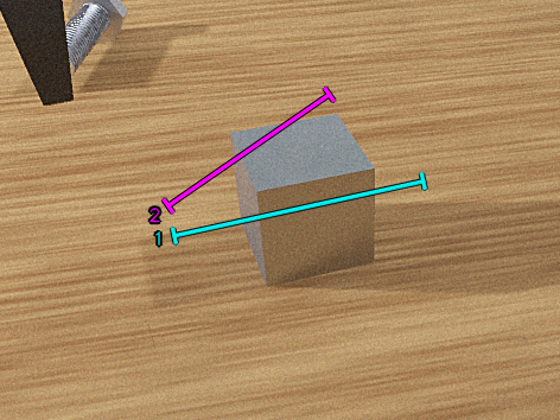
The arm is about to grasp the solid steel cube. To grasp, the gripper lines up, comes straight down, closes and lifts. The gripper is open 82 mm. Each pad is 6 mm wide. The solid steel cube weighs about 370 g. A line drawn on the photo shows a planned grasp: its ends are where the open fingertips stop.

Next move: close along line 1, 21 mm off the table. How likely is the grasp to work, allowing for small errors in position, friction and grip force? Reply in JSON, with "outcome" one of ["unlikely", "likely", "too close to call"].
{"outcome": "likely"}
